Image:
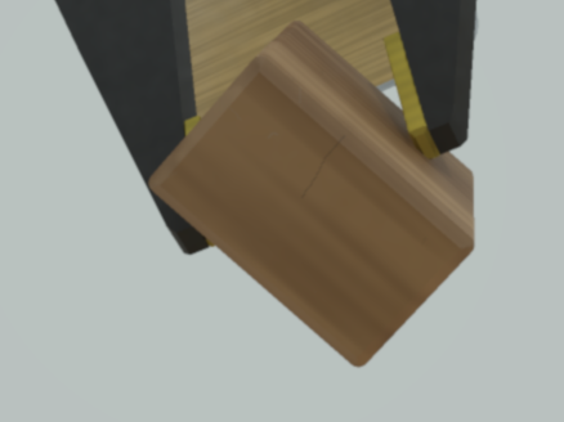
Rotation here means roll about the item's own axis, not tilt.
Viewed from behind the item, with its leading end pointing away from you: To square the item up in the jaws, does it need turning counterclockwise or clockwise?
Counterclockwise
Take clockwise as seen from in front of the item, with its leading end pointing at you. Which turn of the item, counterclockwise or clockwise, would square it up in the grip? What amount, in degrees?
Clockwise, 26 degrees
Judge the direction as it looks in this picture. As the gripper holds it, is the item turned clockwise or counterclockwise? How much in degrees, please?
Counterclockwise, 26 degrees
